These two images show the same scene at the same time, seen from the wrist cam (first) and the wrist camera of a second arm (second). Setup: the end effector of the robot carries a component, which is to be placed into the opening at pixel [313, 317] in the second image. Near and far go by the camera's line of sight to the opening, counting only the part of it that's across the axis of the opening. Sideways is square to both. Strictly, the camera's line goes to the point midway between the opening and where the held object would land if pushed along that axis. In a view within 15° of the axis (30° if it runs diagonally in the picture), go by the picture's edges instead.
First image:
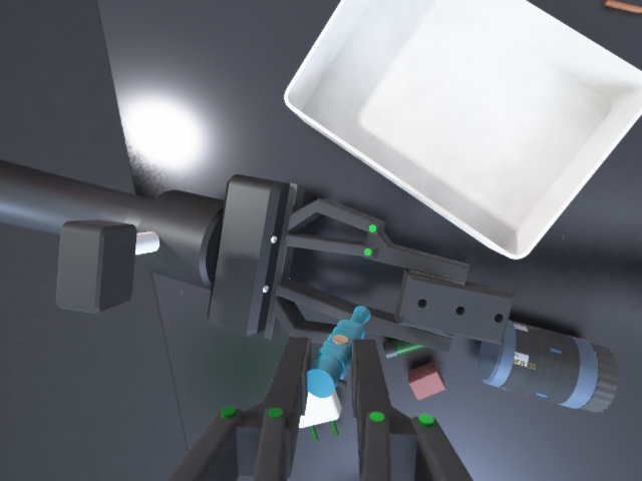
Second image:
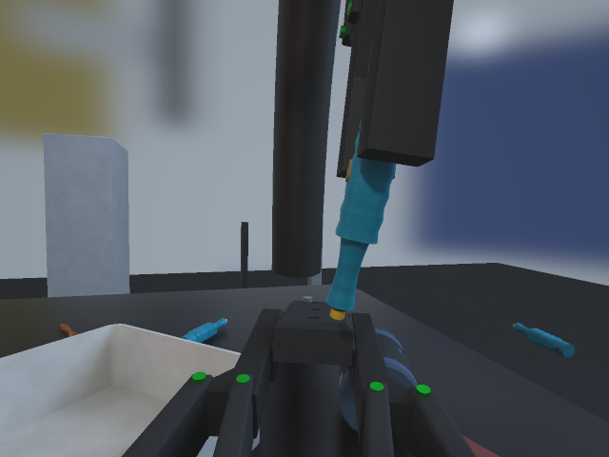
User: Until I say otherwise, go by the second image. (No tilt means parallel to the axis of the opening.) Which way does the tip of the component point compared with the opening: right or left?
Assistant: Left
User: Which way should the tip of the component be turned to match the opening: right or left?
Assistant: Right
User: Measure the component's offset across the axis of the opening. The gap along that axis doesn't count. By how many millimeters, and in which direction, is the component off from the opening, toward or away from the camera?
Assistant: 33 mm toward the camera
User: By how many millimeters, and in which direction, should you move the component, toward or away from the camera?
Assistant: 33 mm away from the camera
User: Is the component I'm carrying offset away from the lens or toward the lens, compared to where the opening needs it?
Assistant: It's offset toward the lens.
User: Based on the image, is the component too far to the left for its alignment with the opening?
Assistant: No
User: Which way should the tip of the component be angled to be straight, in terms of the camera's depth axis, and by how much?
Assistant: Toward the camera, 15.6°
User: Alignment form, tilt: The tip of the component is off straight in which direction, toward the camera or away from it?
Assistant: The tip is off straight by 15.6° away from the camera.
